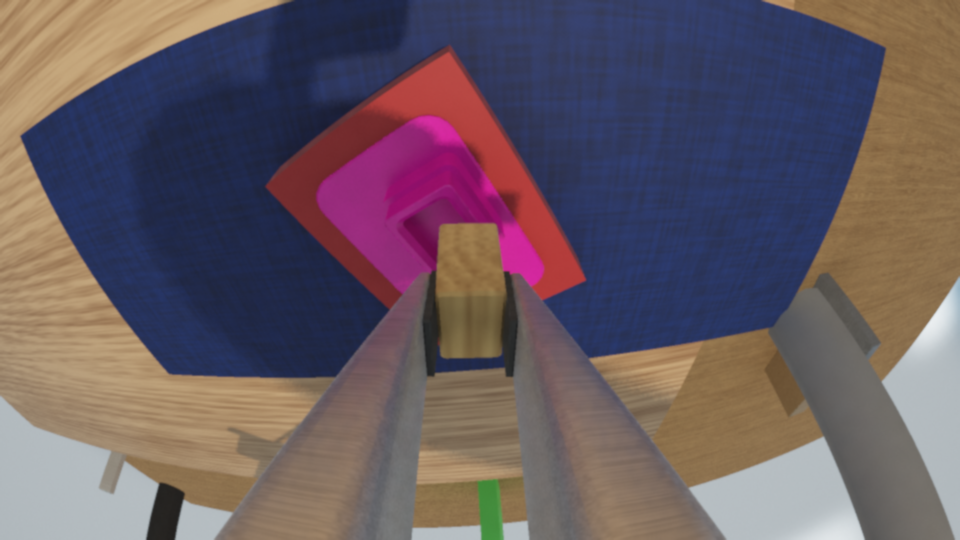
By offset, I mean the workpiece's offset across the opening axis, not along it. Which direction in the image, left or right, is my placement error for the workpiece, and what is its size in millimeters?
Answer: Right, 7.0 mm
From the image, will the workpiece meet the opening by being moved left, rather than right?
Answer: Yes
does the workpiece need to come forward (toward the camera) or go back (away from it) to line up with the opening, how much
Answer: back, 1.9 mm
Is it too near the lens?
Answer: Yes
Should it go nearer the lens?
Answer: No
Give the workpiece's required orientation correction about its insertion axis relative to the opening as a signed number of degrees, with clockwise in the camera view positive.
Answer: -31°
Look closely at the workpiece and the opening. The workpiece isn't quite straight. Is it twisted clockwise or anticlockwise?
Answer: clockwise
